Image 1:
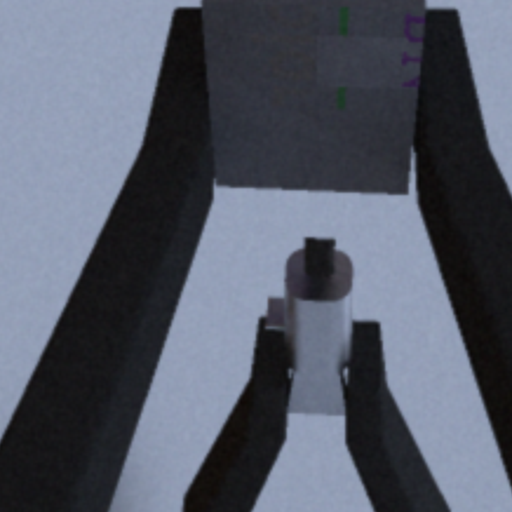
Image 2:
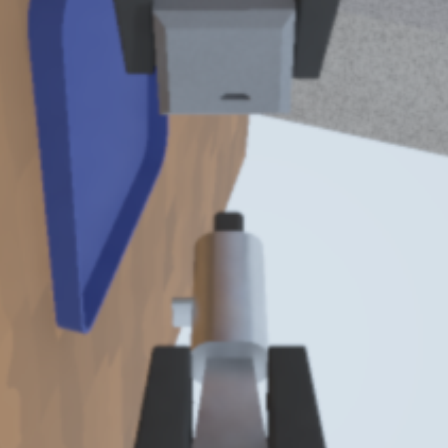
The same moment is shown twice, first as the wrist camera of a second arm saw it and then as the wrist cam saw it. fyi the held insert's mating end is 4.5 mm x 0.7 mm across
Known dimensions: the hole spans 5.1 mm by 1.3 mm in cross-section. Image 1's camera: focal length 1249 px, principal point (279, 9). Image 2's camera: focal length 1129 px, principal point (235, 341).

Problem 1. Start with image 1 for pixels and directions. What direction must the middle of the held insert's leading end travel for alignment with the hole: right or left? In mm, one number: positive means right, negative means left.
1.1
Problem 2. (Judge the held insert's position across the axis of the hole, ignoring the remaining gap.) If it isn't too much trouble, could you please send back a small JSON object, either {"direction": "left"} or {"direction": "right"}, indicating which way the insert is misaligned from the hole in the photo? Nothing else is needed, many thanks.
{"direction": "left"}
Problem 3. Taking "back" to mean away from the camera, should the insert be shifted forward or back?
back
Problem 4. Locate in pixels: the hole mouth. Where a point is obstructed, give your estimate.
(330, 102)
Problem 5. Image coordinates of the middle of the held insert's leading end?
(319, 240)
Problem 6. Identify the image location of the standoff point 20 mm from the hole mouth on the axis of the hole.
(328, 198)
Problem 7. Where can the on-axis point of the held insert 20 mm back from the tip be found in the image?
(318, 315)
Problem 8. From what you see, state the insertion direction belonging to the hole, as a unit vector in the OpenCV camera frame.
[-0.01, -0.71, -0.70]
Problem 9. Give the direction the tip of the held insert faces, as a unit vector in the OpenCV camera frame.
[-0.01, -0.71, -0.70]
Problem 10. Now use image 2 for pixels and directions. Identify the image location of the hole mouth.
(234, 97)
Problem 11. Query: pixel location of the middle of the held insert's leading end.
(228, 212)
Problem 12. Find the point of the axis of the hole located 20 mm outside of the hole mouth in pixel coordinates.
(235, 177)
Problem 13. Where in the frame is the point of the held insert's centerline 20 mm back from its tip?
(229, 312)
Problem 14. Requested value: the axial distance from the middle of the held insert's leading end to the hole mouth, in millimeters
28.9 mm
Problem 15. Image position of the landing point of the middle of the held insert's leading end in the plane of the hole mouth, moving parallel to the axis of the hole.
(228, 93)
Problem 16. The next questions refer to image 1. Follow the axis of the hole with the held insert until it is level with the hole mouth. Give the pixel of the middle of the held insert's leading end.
(321, 107)
